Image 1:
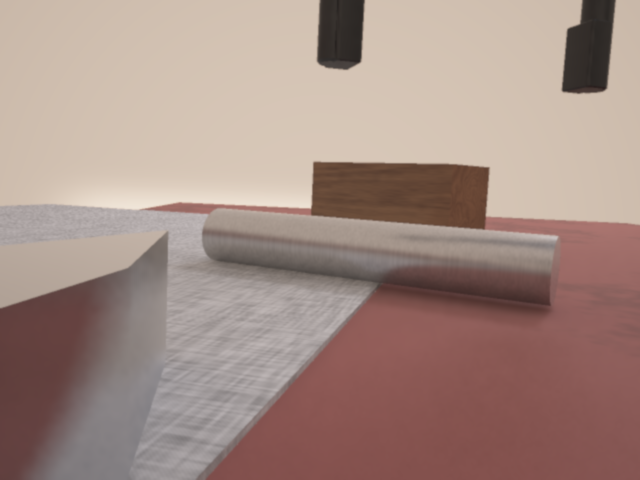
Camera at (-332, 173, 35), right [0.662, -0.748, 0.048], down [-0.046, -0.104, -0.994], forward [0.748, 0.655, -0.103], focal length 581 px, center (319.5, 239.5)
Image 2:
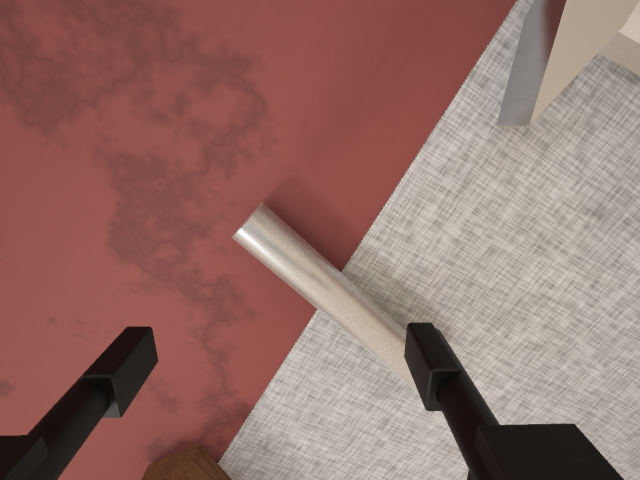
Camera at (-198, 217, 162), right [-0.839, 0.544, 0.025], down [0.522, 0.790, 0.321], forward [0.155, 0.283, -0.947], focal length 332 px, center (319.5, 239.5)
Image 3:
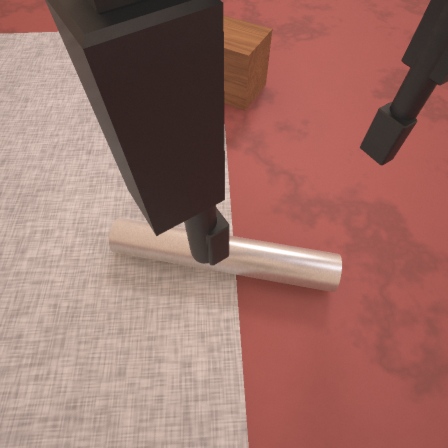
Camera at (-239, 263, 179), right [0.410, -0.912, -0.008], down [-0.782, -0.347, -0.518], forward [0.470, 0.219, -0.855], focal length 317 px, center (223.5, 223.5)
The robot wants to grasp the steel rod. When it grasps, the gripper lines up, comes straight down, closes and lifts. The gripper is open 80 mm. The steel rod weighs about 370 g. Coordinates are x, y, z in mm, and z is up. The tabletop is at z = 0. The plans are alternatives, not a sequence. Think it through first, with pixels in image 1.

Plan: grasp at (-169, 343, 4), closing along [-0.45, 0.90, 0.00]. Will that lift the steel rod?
Open fingertips: (181, 247) and (367, 263)
Their height above the table: 4 mm
Way in: a finger hits the steel rod at (368, 233).
Answer: No.

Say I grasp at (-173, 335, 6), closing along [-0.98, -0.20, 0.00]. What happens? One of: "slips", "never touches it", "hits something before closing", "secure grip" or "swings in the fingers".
Open fingertips: (208, 264) and (326, 246)
Their height above the table: 6 mm
Way in: clear.
The fingers overlap it by 16 mm from their tips.
Width at the pads: 21 mm
Once gripped, the pads press on it head-on.
Weight: about 370 g
Center of mass: (362, 250), 37 mm horizontally from the middle of where it's gripped
The pads can hold that.
Answer: secure grip

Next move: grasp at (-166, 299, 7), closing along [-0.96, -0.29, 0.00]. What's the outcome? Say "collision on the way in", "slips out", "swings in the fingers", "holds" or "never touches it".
Open fingertips: (314, 274) and (394, 250)
Their height above the table: 7 mm
Way in: clear.
The fingers overlap it by 14 mm from their tips.
Width at the pads: 21 mm
Once gripped, the pads press on it head-on.
Weight: about 370 g
Center of mass: (362, 250), 0 mm horizontally from the middle of where it's gripped
The pads can hold that.
Answer: holds
